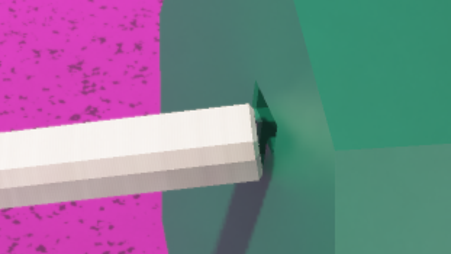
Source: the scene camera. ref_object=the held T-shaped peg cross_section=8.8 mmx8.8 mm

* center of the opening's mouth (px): [261, 134]
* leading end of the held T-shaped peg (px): [259, 148]
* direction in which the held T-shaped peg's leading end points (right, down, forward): [0.97, -0.14, -0.18]
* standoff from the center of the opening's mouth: 1 mm
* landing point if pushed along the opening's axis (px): [266, 147]
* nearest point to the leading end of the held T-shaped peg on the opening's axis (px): [254, 134]
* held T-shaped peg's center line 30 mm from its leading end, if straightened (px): [40, 161]
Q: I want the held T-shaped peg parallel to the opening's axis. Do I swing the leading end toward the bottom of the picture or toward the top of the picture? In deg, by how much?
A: down, 3 degrees
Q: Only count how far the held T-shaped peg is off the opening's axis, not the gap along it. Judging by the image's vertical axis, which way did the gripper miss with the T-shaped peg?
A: Down
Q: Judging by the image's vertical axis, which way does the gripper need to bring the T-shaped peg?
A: Up
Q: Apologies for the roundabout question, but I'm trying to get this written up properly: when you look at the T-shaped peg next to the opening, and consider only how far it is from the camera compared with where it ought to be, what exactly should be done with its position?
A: Move it farther from the camera
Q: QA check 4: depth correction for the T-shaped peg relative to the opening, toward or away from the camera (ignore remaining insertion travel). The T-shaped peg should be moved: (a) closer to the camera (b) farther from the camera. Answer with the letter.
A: b
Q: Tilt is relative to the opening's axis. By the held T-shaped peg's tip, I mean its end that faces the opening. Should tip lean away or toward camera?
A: away
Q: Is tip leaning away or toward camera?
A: toward
